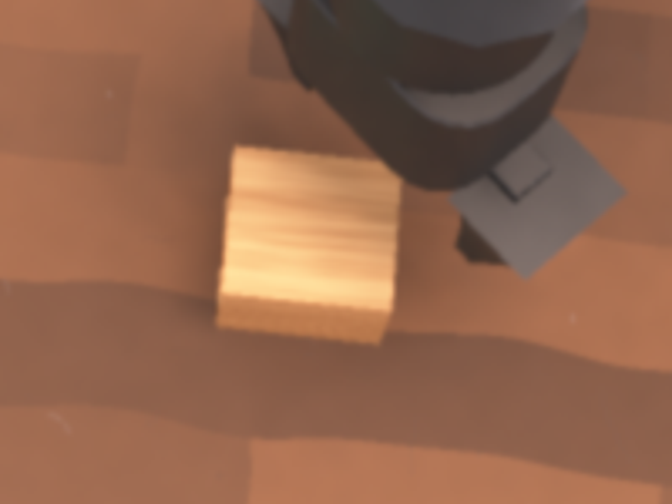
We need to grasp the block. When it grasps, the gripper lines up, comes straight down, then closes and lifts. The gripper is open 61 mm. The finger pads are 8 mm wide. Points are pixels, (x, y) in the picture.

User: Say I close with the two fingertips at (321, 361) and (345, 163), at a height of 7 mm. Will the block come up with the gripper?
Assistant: Yes
